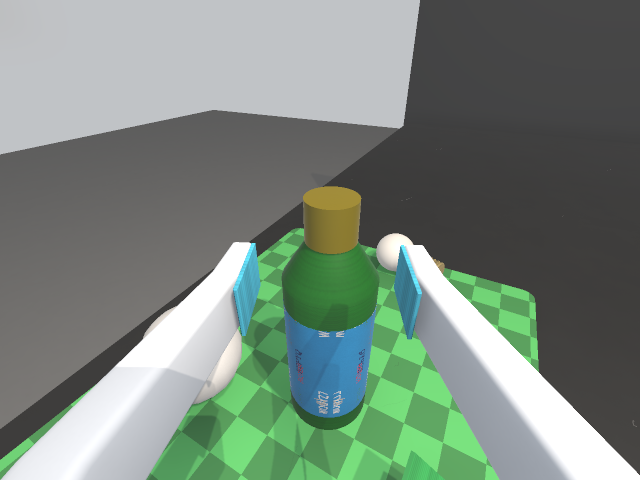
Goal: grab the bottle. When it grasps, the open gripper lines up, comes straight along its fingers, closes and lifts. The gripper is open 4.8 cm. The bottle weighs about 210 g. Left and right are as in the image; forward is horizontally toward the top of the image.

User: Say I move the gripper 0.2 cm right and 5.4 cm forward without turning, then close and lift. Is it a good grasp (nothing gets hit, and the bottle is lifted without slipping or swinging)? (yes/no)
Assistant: yes
